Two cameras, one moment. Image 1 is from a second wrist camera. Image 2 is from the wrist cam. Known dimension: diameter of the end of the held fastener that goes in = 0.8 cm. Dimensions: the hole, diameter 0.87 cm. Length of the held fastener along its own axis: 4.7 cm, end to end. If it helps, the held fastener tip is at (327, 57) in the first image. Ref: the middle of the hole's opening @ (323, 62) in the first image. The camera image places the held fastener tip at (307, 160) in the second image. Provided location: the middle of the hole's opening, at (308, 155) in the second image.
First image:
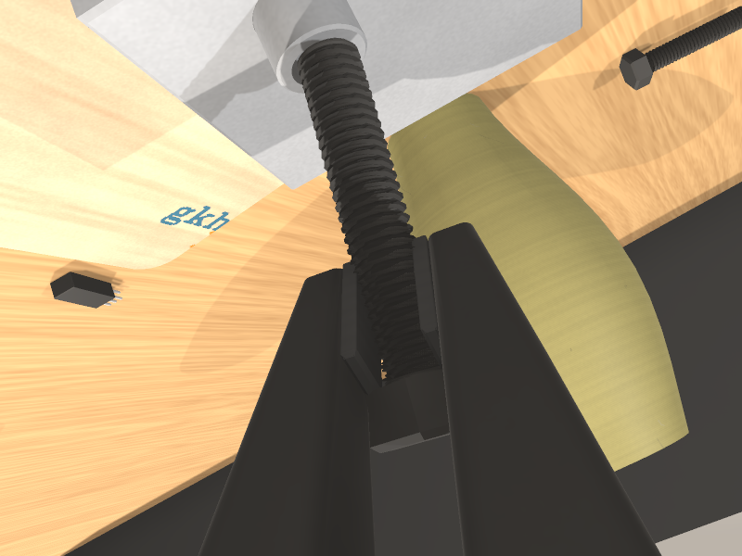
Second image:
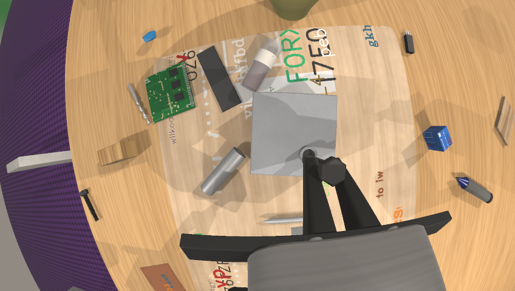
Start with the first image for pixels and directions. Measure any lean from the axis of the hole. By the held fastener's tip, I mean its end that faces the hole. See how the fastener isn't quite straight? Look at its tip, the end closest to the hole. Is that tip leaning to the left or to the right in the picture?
Right
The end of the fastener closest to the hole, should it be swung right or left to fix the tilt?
It should be swung left.
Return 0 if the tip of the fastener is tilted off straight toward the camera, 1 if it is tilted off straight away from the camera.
0
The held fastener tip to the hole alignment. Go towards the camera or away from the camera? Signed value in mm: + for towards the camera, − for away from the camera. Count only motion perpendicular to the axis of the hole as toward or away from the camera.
-3
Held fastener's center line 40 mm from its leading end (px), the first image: (419, 375)
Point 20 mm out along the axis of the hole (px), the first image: (387, 193)
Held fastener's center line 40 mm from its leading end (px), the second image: (329, 170)
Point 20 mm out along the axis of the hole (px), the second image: (313, 159)
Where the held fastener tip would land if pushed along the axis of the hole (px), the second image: (307, 159)
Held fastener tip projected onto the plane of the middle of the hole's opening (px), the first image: (322, 46)
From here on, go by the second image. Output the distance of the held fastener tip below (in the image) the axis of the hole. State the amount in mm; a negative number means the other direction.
3
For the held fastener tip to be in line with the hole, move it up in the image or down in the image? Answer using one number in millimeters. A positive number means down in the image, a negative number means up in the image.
-3
